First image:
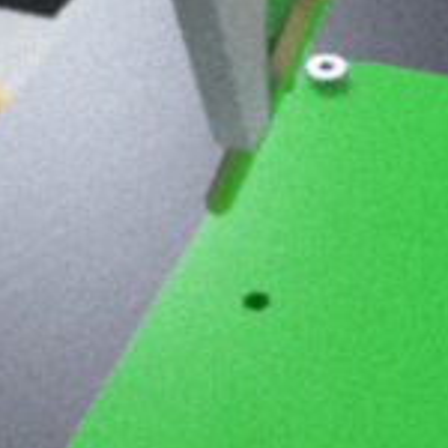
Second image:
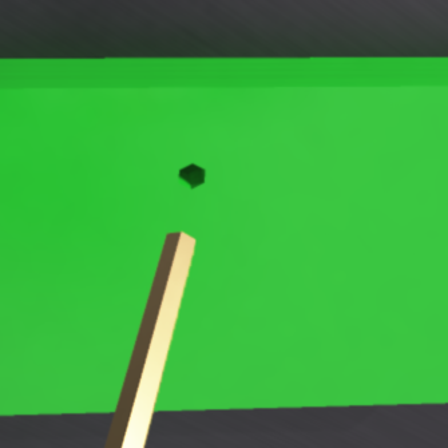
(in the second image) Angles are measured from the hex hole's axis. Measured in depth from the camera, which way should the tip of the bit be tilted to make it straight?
Away from the camera

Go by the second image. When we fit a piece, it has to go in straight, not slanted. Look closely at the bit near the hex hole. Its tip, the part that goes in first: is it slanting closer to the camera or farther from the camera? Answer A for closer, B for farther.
A

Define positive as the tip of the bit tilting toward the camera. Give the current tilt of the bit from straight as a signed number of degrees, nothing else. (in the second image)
18.3

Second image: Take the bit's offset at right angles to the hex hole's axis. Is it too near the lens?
Yes

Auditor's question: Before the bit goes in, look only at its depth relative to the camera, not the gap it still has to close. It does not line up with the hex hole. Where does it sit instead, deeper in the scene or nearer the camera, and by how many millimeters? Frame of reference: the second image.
Nearer the camera, 3.8 mm

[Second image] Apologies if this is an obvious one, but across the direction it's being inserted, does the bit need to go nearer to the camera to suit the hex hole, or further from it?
further

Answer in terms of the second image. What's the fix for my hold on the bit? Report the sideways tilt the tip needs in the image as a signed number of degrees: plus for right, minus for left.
-21.8°

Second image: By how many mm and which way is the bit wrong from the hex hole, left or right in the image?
2.8 mm left

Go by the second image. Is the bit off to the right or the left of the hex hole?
It's off to the left.
